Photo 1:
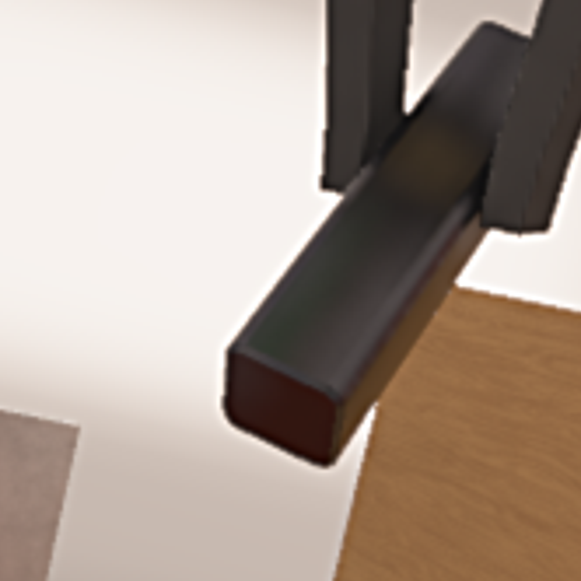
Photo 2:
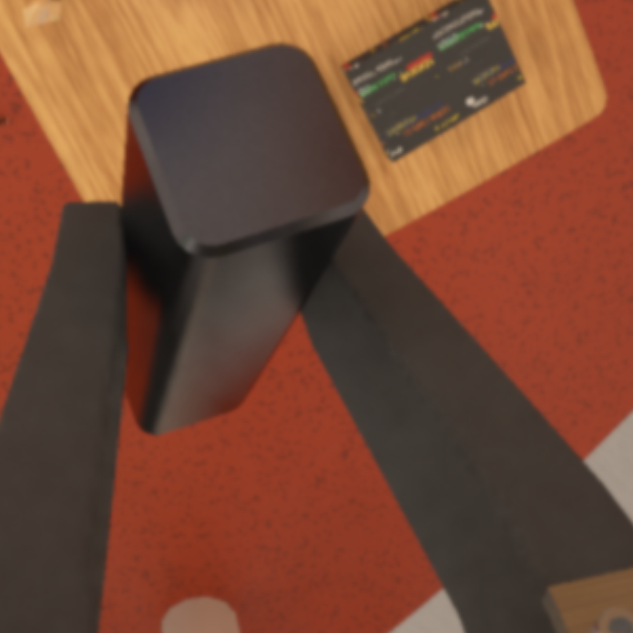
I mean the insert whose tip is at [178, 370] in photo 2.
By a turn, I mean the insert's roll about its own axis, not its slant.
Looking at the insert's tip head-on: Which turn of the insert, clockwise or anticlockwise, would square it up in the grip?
anticlockwise
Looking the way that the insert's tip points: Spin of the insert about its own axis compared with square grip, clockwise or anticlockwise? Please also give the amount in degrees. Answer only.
15° anticlockwise
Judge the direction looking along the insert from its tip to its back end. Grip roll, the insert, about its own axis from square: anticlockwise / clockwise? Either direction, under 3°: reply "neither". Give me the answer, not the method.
clockwise
